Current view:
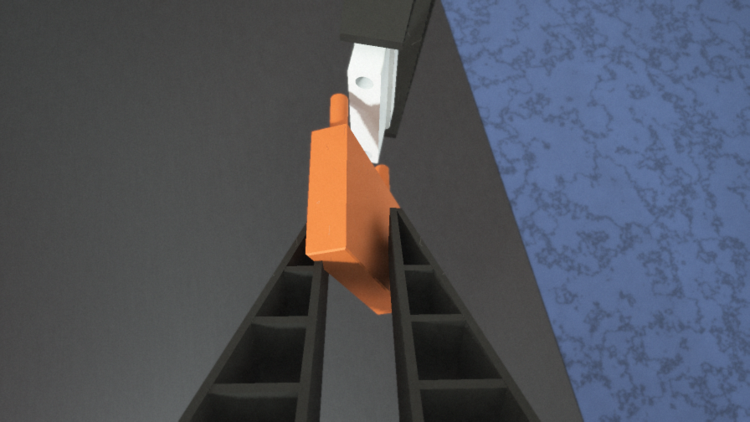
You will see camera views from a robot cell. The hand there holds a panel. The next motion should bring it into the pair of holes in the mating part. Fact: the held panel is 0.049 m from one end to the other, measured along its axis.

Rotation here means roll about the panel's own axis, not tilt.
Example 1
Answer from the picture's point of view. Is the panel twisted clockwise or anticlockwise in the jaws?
Anticlockwise

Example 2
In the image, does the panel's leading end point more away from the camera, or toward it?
Away

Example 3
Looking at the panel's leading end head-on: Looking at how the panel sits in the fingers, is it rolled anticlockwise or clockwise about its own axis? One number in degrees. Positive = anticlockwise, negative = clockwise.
-21
